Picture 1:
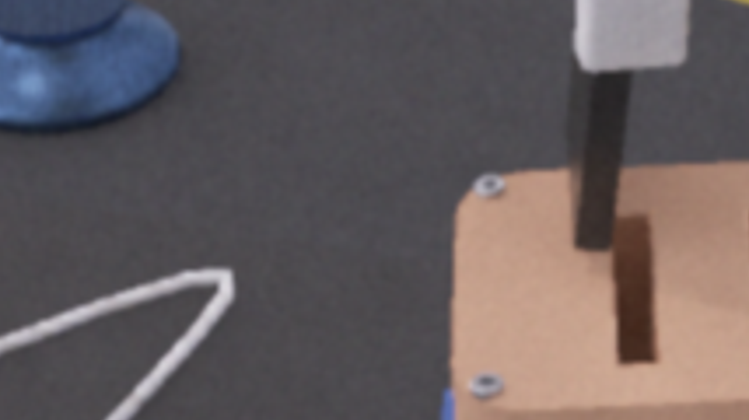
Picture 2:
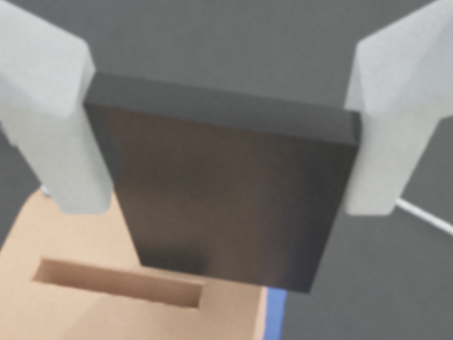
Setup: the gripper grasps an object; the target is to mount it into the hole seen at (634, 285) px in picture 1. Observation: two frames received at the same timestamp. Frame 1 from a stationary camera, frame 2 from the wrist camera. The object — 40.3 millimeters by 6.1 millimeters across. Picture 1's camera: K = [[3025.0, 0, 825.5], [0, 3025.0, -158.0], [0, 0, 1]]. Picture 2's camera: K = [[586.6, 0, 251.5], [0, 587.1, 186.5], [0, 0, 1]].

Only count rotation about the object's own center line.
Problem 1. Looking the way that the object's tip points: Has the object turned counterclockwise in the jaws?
no
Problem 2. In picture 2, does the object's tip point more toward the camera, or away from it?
away
